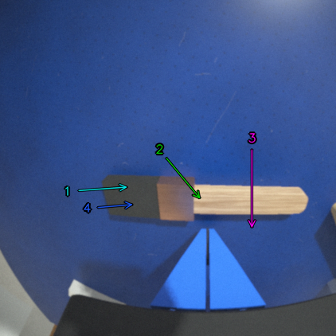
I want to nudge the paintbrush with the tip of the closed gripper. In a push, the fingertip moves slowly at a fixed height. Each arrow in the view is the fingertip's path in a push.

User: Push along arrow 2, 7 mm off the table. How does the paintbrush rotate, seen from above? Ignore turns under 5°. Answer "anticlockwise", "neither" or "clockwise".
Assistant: neither
